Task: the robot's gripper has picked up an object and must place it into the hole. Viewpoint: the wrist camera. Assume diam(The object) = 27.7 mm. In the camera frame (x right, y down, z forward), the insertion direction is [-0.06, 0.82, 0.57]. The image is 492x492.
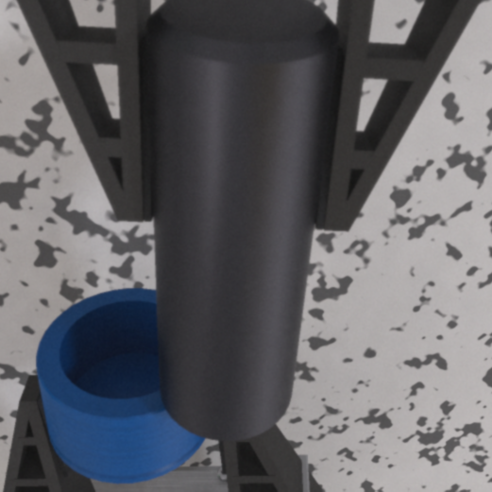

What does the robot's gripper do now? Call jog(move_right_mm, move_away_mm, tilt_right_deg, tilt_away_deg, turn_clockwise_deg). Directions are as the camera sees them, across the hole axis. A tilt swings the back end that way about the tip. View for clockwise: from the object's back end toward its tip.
jog(-21.3, 16.2, 0, 0, 0)
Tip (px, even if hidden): (226, 390)
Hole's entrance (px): (127, 345)
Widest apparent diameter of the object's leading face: 112 px
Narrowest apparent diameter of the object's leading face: 89 px
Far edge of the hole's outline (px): (130, 300)
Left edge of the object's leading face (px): (169, 393)
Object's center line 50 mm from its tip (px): (235, 194)
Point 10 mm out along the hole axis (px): (125, 314)
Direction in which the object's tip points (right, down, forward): [-0.06, 0.82, 0.57]
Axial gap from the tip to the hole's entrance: 2 mm
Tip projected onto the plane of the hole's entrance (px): (225, 397)
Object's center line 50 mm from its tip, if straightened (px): (235, 194)
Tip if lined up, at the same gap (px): (127, 338)
